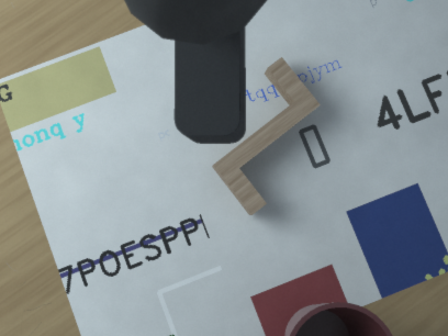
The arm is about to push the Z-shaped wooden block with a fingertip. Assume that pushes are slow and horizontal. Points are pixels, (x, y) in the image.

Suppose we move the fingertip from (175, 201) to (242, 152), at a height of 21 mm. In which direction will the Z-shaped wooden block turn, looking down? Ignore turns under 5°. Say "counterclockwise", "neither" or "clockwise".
neither
